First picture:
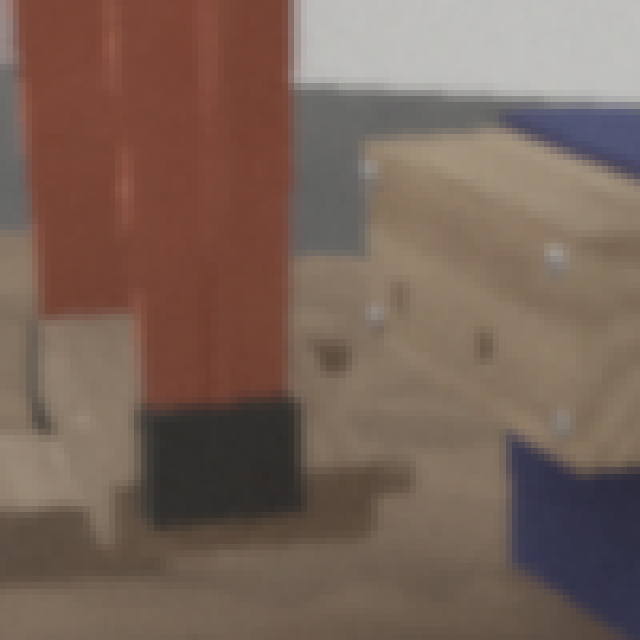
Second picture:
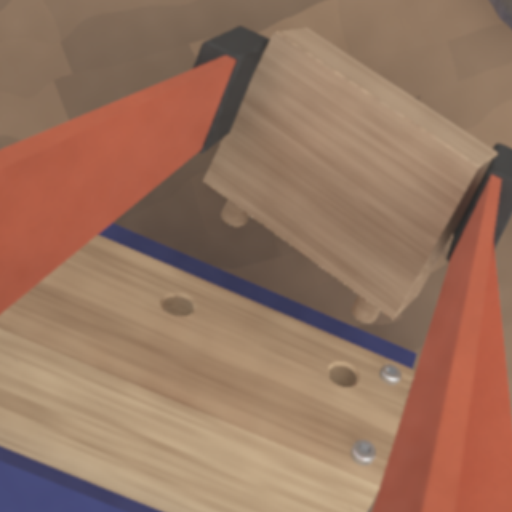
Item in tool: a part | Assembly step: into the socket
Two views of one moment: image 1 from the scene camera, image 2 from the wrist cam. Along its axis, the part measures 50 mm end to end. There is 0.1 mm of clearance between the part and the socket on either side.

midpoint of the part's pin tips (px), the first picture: (376, 411)
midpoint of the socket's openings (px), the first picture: (440, 324)
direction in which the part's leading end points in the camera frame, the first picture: [0.97, -0.05, 0.24]
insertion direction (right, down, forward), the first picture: [0.95, -0.06, 0.29]
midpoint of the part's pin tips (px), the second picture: (296, 266)
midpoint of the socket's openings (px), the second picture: (261, 339)
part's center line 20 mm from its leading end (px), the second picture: (331, 198)
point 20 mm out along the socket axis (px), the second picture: (293, 267)
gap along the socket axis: 12 mm
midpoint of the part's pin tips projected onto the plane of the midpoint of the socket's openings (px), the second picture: (279, 305)
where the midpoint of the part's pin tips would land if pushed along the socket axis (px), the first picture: (444, 404)

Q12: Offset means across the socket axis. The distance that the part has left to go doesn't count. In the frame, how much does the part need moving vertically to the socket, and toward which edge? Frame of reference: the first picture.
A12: 13 mm, toward the top edge

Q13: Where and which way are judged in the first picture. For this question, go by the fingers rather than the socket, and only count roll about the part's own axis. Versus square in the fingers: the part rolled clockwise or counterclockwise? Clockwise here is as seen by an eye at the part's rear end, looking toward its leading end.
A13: clockwise

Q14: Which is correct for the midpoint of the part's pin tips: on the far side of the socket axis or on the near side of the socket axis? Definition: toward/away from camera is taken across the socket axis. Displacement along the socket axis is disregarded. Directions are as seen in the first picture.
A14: far side

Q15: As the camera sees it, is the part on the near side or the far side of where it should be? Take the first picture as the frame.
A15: the far side

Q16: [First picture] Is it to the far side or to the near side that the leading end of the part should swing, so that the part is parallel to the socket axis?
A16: far side

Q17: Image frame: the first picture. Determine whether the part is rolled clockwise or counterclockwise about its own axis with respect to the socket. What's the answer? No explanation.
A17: clockwise
